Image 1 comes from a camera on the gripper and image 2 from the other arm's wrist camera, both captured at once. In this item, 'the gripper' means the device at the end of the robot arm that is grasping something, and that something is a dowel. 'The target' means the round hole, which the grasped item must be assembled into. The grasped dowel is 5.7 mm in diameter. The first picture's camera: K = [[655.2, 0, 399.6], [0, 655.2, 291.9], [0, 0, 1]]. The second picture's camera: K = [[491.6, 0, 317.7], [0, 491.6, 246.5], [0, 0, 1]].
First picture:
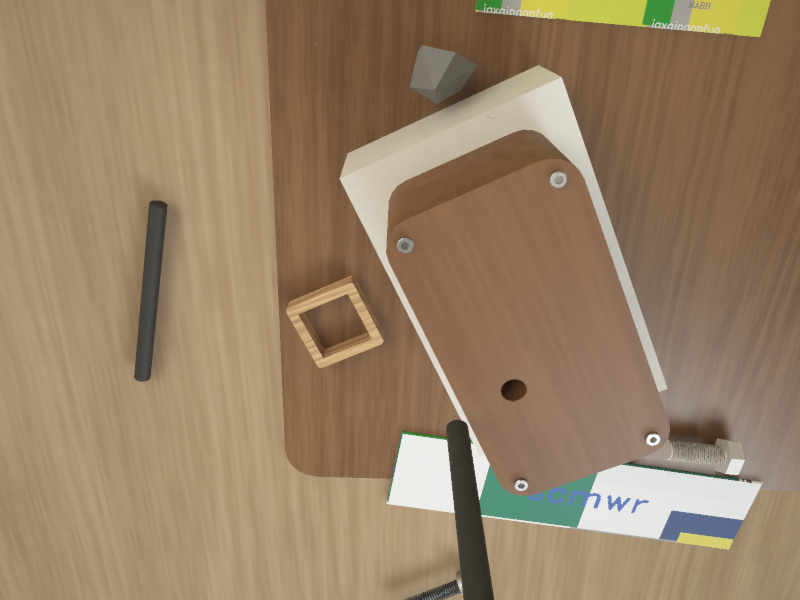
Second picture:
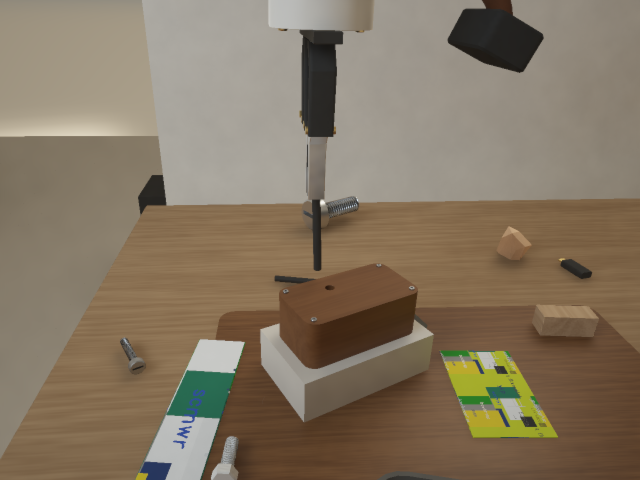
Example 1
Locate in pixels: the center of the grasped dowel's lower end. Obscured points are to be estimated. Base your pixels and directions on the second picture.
[317, 269]

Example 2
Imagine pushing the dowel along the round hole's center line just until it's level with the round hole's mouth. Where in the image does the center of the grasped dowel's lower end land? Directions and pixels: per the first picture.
[455, 413]

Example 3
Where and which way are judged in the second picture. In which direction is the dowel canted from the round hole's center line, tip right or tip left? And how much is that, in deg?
Right, 2°

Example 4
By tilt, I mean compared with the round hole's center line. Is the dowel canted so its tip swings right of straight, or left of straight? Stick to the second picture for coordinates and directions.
Right

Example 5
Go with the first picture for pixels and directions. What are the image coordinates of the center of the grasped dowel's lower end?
[457, 427]

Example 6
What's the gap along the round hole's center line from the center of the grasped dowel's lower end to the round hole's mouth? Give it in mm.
6 mm

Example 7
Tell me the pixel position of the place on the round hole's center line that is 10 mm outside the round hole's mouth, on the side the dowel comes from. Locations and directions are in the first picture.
[520, 412]

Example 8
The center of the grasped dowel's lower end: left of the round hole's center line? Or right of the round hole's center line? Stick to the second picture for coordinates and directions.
Left

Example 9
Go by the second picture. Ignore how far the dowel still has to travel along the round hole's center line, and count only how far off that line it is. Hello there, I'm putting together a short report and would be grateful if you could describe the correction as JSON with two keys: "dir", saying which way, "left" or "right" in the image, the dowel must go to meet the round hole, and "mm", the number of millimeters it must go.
{"dir": "right", "mm": 9}

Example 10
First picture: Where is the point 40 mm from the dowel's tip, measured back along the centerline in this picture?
[472, 553]

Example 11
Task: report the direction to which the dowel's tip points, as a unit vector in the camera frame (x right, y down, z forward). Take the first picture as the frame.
[0.00, -0.45, 0.89]

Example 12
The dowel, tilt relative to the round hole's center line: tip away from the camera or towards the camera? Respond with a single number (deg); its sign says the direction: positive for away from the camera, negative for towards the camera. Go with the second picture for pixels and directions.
0

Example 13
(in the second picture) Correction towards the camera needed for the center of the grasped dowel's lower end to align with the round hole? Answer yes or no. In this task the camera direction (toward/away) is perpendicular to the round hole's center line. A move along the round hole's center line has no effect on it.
Yes

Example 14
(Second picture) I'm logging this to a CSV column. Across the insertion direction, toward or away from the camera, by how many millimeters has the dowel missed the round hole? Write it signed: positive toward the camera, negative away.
-14

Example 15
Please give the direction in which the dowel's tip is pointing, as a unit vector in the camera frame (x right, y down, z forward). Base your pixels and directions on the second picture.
[0.02, 0.89, 0.45]

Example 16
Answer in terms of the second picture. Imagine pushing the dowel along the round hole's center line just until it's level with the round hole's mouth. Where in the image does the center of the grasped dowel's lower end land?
[317, 277]

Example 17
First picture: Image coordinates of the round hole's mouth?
[513, 390]

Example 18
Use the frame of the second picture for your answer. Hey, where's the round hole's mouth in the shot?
[329, 287]

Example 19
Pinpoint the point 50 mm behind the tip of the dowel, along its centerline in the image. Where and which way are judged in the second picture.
[316, 203]

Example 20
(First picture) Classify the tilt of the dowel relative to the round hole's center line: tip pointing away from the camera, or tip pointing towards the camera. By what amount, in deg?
Towards, 2°

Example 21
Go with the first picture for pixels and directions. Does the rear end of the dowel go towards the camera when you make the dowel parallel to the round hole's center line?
Yes
